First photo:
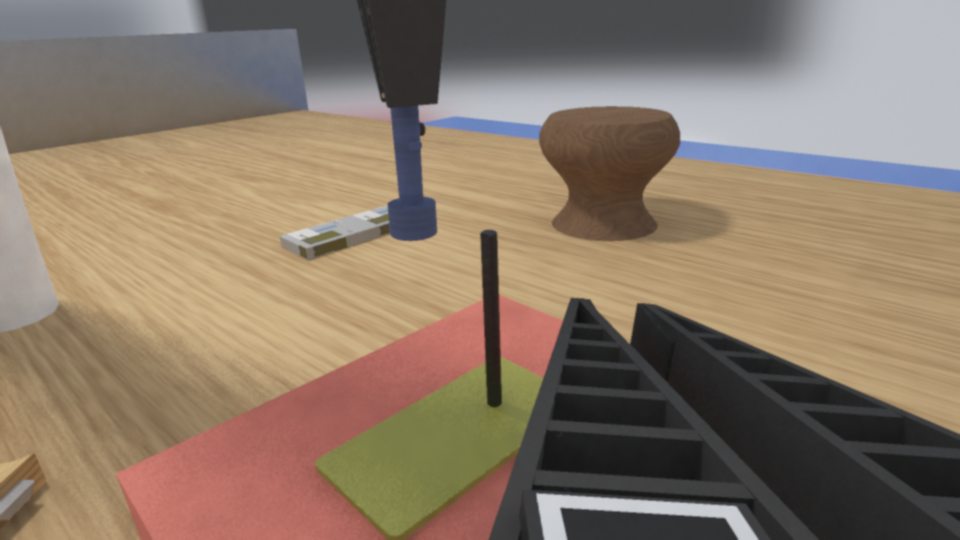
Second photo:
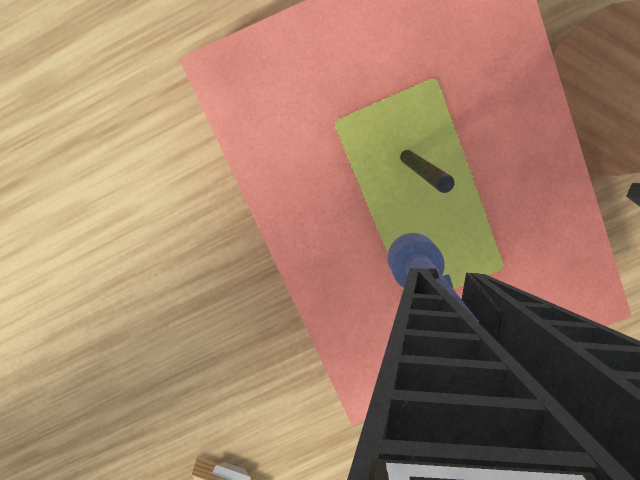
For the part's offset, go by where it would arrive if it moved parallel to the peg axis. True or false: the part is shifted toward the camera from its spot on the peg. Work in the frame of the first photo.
False

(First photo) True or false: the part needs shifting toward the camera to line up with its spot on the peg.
True

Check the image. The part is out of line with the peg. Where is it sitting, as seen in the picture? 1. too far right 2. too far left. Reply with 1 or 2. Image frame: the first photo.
2

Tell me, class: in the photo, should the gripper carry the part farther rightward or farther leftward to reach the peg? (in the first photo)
It should carry it farther rightward.
